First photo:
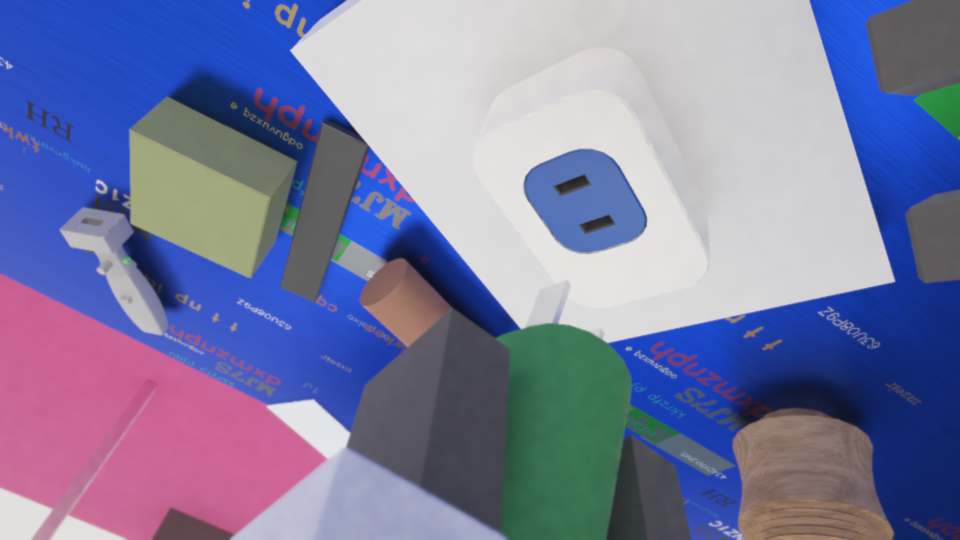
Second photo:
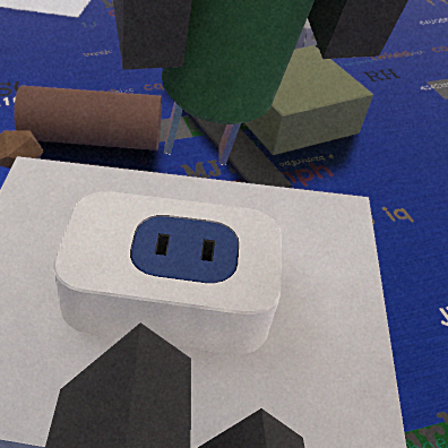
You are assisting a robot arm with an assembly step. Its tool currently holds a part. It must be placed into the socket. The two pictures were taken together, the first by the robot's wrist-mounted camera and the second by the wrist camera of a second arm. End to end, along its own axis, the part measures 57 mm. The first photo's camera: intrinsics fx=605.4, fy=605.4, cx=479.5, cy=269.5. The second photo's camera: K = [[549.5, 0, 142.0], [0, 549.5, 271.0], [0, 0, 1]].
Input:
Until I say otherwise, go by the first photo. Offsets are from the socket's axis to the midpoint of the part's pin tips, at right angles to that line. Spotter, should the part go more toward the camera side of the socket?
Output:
No
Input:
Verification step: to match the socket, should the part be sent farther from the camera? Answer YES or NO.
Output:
YES
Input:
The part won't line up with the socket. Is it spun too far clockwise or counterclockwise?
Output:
It's spun 5° too far counterclockwise.
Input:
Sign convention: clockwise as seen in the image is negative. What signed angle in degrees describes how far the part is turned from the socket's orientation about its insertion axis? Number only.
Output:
5
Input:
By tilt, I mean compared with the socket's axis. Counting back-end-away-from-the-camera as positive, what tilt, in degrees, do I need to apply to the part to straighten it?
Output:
8 degrees
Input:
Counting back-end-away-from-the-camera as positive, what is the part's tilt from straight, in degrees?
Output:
-8 degrees
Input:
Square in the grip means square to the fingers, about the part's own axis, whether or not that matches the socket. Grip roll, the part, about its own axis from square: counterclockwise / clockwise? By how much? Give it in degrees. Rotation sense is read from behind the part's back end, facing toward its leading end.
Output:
12° clockwise
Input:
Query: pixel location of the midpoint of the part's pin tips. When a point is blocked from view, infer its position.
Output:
[572, 310]
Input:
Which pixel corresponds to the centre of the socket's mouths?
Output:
[584, 205]
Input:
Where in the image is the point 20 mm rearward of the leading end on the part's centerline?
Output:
[549, 384]
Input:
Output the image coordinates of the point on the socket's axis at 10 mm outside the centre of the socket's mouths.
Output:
[580, 233]
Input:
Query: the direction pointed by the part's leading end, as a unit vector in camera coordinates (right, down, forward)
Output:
[0.31, -0.58, 0.75]
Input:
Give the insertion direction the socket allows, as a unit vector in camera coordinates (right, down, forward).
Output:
[0.22, -0.70, 0.68]
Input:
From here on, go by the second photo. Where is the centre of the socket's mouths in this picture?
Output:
[185, 247]
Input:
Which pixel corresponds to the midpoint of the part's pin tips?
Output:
[194, 151]
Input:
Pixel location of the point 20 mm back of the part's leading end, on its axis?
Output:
[219, 73]
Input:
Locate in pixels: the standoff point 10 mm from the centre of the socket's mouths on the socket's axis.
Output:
[187, 221]
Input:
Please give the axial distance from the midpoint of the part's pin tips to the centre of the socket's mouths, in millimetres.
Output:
33.5
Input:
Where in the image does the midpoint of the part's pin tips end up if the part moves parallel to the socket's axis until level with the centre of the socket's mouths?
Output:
[184, 250]
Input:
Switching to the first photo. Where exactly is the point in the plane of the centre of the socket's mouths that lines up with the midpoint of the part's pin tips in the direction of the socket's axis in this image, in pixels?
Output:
[589, 203]
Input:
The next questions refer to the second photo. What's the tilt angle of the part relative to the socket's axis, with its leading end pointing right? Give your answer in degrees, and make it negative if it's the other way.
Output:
-9
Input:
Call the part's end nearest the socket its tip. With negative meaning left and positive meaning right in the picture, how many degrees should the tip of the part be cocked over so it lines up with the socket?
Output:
9°
